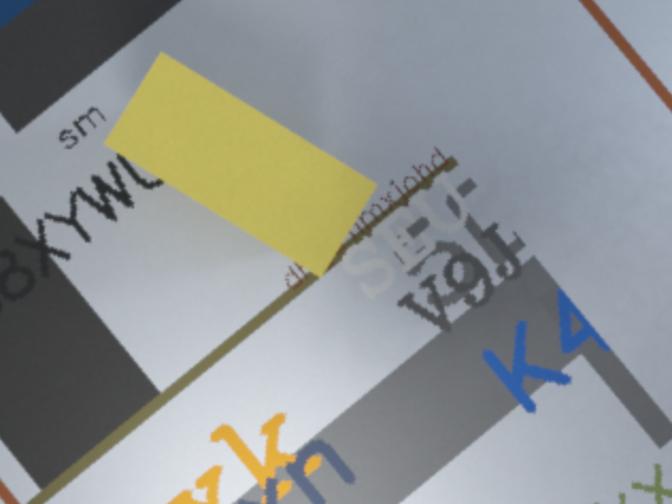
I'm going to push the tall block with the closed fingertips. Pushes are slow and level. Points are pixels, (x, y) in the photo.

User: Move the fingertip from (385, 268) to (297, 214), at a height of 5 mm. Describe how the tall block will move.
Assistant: It slides along with almost no turn.
